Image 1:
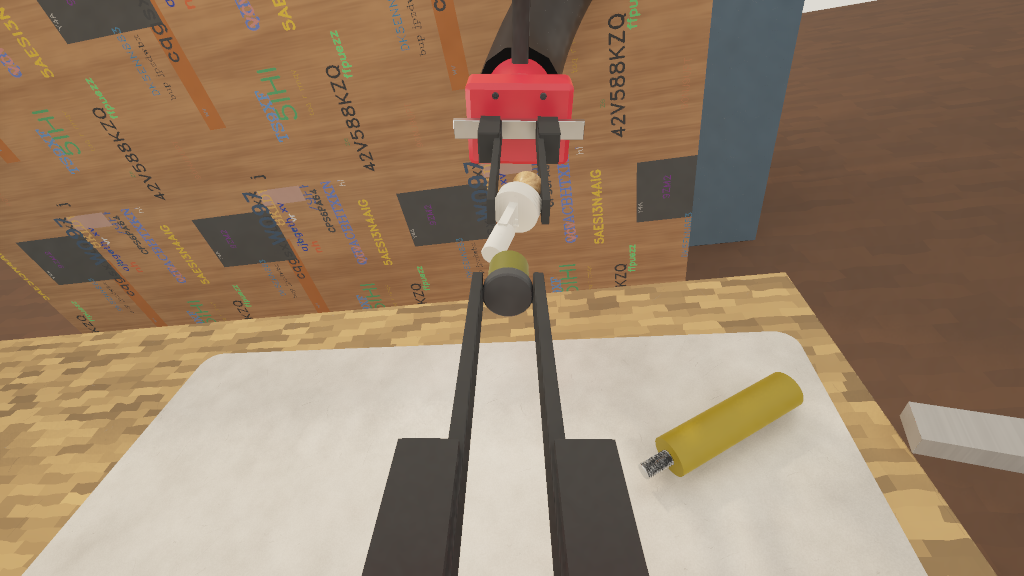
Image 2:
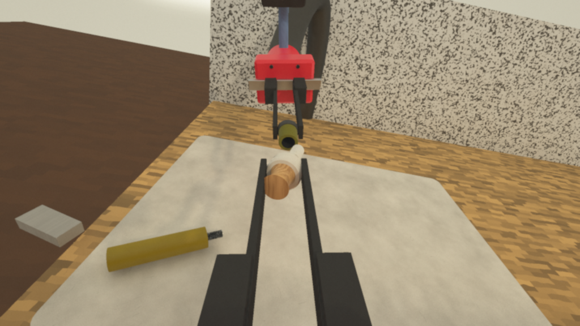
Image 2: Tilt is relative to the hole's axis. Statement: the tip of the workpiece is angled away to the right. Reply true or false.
true
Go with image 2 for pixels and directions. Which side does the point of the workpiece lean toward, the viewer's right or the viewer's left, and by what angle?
The viewer's right, 15.3°
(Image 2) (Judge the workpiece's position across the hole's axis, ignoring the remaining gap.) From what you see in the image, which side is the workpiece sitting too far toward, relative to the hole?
The right
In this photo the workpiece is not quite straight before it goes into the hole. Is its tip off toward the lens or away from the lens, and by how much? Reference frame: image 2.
Away from the lens, 14.0°
